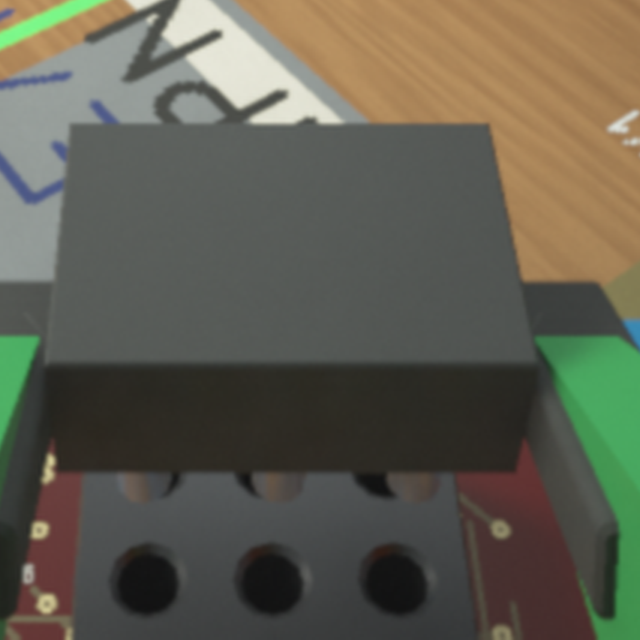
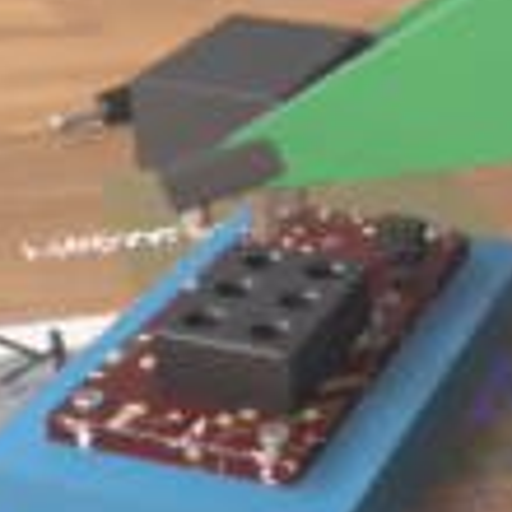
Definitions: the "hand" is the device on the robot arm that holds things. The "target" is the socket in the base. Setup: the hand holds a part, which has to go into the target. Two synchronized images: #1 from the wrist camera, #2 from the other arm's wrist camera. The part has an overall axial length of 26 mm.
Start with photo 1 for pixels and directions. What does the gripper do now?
It's lined up and straight, so slide it straight in.

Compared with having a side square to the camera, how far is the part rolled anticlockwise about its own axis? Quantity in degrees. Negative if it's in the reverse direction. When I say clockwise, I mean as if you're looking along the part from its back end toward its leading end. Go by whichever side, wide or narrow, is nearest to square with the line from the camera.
+5
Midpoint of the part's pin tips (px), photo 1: (276, 418)
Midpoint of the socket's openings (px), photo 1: (270, 521)
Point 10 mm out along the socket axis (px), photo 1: (273, 465)
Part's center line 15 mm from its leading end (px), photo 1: (281, 318)
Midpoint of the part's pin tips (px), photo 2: (260, 201)
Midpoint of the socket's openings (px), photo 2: (265, 293)
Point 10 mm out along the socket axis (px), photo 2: (263, 241)
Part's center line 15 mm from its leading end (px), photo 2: (256, 118)
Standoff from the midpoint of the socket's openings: 17.4 mm
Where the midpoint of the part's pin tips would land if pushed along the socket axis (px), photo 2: (264, 293)
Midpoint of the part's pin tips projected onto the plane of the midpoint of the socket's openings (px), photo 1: (271, 518)
